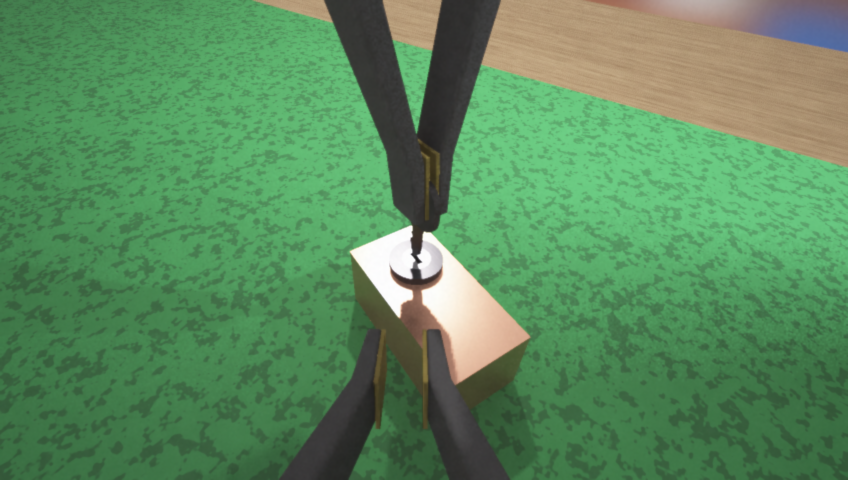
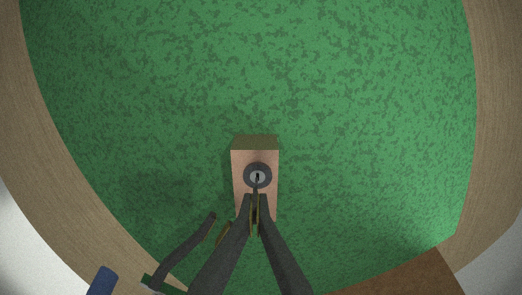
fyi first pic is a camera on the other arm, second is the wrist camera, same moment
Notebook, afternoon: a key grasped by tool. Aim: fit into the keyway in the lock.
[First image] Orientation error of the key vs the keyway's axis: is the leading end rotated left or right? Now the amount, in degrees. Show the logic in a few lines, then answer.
Leading end at (414, 253)
10 mm back along its center line: (416, 239)
If it were straight, that would be at (415, 238)
The difference has a component of 0.8 px right
At about 2.2 px/mm, that's 0.8 / 2.2 = 0.4 mm
Its rear end leans asin(0.4 / 10) = 2° that way, so its leading end points left
Answer: Left, 2°
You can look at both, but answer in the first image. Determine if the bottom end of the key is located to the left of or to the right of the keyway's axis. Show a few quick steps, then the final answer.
Leading end at (414, 253), keyway at (416, 258)
Gap along the axis ≈ 3.1 mm
Pushed straight in, it lands at (414, 258)
Its miss has a component of 1.8 px left
Scale that way ≈ 2.1 px/mm
Offset = 1.8 / 2.1 = 0.9 mm
Answer: Left
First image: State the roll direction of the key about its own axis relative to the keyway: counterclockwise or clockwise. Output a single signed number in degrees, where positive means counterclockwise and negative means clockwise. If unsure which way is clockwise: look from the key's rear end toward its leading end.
0
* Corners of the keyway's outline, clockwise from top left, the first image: (409, 253), (413, 251), (423, 262), (418, 264)
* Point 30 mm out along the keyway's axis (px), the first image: (418, 210)
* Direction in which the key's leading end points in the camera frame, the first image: [-0.07, 0.67, 0.74]
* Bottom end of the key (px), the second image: (256, 178)
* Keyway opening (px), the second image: (257, 177)
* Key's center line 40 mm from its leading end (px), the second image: (255, 211)
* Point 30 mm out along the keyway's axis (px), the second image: (256, 198)
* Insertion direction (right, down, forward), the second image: [0.00, -0.42, 0.91]
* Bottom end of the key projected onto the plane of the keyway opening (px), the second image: (256, 176)
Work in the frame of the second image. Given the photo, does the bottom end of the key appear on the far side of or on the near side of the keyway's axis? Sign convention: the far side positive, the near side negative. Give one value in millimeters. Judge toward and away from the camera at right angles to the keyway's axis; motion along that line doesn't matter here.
-0.5
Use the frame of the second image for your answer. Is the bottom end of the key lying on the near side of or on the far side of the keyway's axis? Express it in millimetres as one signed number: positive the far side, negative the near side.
-0.5
